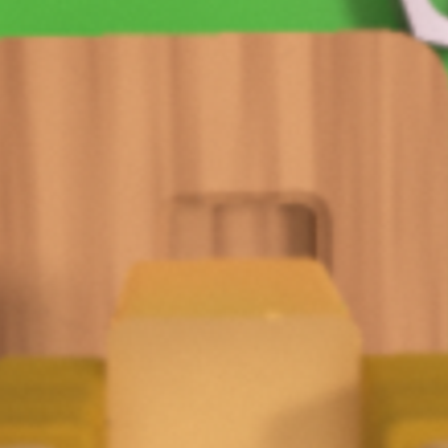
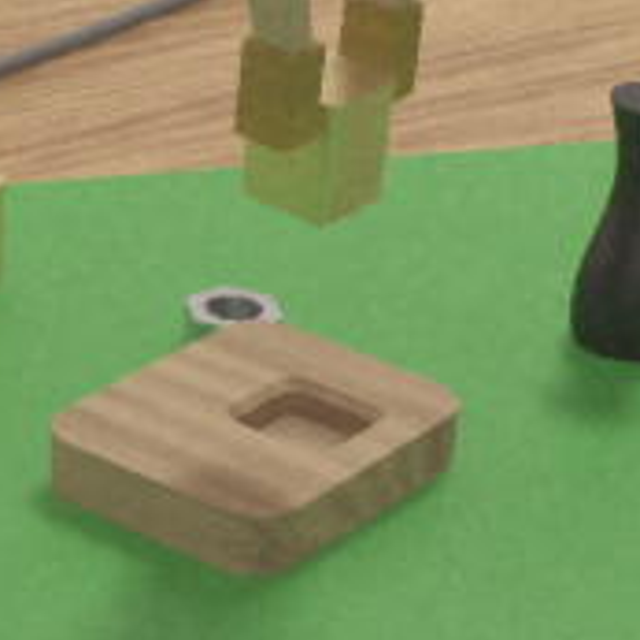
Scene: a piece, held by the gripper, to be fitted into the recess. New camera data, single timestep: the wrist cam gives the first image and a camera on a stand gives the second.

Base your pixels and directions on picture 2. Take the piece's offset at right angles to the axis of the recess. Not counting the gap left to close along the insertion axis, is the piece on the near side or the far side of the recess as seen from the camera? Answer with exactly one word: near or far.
near
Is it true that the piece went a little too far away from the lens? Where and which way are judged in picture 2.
No
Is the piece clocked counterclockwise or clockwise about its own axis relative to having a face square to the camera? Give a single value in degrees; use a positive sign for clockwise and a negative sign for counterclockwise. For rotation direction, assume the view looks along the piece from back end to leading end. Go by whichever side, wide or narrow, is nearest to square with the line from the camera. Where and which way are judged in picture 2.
34
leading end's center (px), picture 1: (226, 356)
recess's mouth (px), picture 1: (244, 279)
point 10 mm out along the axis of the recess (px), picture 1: (249, 291)
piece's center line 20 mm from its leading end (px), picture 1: (232, 420)
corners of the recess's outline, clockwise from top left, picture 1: (167, 207), (318, 203), (319, 349), (171, 354)
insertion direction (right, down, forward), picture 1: [-0.06, -0.12, 0.99]
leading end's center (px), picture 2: (310, 194)
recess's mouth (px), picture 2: (305, 413)
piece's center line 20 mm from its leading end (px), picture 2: (321, 97)
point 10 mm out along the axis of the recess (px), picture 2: (310, 368)
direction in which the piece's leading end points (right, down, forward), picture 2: [-0.10, 0.86, 0.49]
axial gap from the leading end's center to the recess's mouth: 48.4 mm
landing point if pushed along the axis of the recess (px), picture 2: (289, 421)
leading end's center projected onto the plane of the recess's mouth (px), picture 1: (208, 279)
